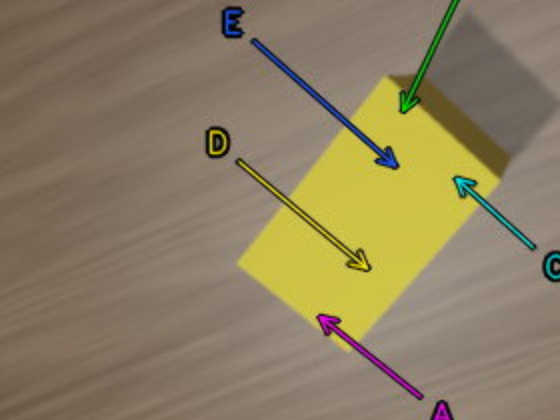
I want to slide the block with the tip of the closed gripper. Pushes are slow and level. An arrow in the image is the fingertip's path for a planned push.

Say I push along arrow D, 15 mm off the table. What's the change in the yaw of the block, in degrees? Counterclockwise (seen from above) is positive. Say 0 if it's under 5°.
47
